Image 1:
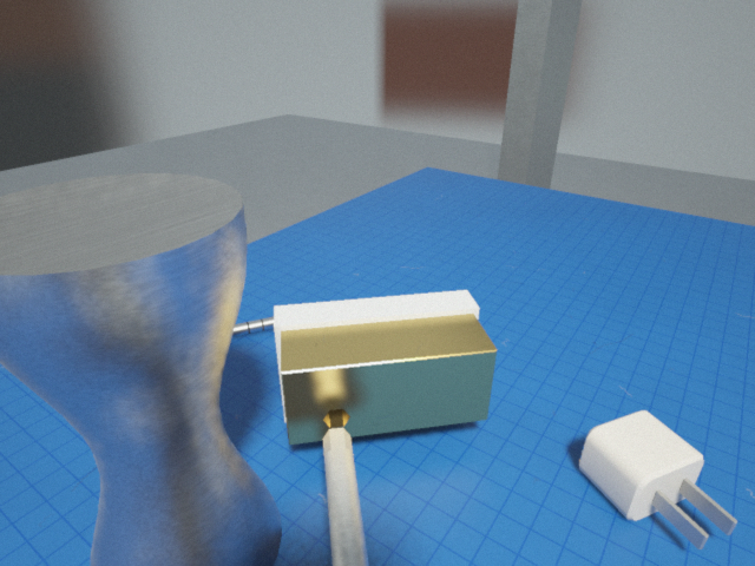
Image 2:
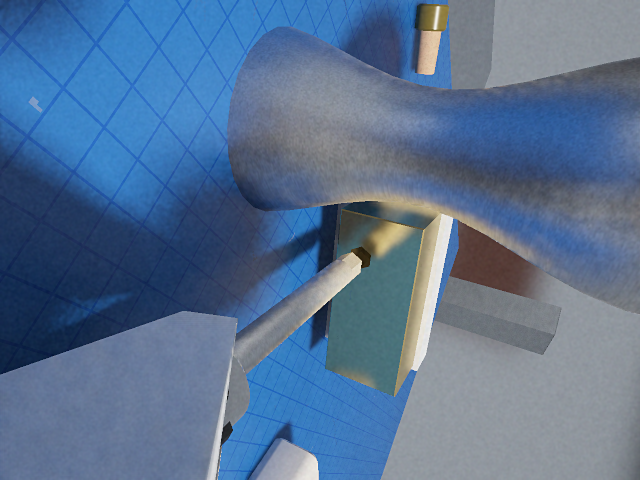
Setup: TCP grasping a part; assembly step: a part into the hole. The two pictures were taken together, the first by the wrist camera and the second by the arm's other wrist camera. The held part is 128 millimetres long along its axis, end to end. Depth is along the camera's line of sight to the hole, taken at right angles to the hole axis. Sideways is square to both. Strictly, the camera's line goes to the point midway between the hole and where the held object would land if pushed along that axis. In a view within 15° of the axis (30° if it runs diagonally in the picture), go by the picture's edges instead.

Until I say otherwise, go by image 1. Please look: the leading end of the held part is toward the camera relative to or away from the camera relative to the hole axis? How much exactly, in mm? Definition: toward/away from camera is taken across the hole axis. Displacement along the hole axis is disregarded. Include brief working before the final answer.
Image 1: tip at (336, 436), hole at (336, 418)
Image 2: tip at (351, 263), hole at (360, 257)
Let g be the gap along the axis, d the offset away from image 1's camera, and s the offset to the right in image 1
s ≈ -1.0 mm
In image 1 it looks 5.9 mm out along the axis: 0.69 g + 0.73 d = 5.9
In image 2 it looks -0.6 mm across the axis (down is positive): -0.74 d + 0.67 s = -0.6
Solving: g = 8.7 mm, d = -0.1 mm
Answer: toward, 0.1 mm
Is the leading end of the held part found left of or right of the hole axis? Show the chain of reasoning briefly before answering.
Tip at (336, 436), hole at (336, 418)
Gap along the axis ≈ 8.7 mm
Pushed straight in, it lands at (334, 418)
Its miss has a component of 2.8 px left
Scale that way ≈ 2.78 px/mm
Offset = 2.8 / 2.78 = 1.0 mm
Answer: left
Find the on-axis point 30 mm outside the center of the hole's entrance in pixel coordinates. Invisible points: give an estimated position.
(346, 486)
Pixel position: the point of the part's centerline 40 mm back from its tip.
(348, 541)
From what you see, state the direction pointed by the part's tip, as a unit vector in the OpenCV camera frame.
[-0.15, -0.46, 0.87]
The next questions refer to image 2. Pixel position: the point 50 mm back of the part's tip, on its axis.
(281, 320)
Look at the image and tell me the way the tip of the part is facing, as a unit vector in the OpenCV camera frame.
[0.46, -0.29, 0.84]
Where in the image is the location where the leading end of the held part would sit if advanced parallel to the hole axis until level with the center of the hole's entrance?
(360, 255)
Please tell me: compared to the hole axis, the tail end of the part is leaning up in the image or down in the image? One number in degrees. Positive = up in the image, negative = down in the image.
0
